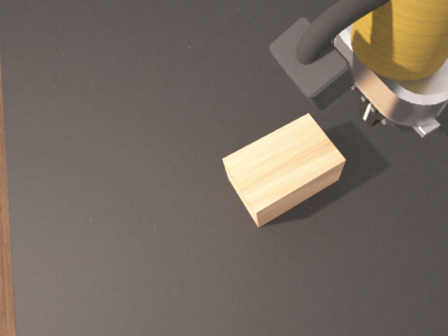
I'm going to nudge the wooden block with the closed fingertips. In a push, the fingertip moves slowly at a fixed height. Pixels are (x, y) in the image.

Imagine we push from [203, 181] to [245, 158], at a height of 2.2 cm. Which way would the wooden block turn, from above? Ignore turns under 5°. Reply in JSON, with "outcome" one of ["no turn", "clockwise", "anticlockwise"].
{"outcome": "clockwise"}
